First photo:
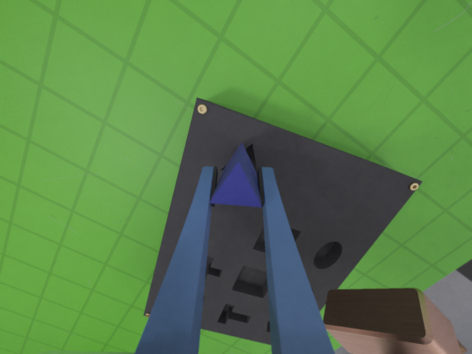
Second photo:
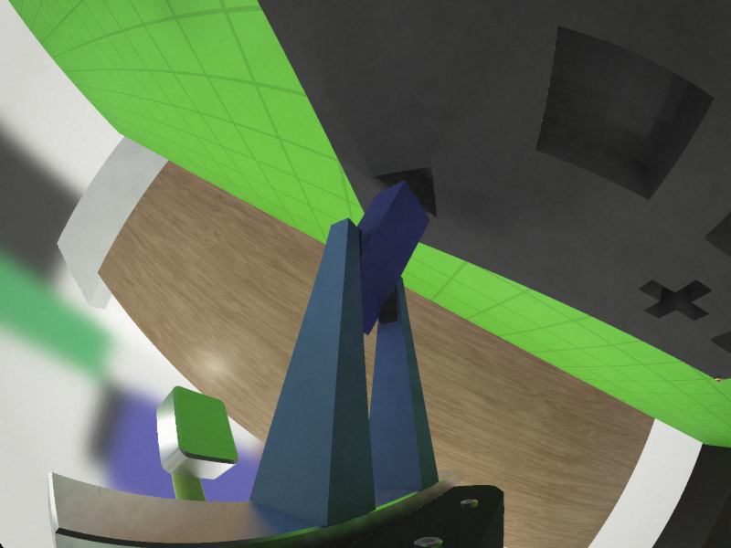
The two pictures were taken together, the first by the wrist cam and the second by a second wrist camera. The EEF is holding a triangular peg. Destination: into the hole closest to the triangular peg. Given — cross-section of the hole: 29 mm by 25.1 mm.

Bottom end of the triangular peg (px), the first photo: [240, 161]
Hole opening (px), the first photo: [243, 165]
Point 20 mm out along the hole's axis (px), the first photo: [244, 175]
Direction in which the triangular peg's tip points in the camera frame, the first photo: [0.06, -0.34, 0.94]
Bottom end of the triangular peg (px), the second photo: [403, 199]
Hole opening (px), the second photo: [412, 188]
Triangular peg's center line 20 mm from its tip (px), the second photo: [377, 244]
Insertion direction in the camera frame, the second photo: [0.49, -0.83, 0.24]
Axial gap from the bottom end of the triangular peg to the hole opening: 3.1 mm
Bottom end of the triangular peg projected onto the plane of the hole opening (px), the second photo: [407, 192]
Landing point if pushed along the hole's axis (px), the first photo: [240, 160]
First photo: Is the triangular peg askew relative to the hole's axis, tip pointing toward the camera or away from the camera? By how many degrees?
1 deg away
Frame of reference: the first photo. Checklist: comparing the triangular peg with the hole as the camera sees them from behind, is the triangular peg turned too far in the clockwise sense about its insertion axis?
No
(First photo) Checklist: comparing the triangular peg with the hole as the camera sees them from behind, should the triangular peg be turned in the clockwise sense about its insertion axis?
Yes
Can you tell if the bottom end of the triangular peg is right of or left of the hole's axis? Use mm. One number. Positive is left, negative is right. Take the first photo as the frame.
2.2
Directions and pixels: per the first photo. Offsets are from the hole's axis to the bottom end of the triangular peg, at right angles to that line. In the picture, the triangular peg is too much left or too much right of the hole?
Too much left
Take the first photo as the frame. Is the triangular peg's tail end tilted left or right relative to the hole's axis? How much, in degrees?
2 deg left
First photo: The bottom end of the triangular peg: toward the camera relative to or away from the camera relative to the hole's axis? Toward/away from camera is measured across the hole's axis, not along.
Toward
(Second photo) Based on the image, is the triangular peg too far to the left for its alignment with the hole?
Yes
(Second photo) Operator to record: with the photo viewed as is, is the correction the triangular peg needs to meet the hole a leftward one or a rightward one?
Rightward
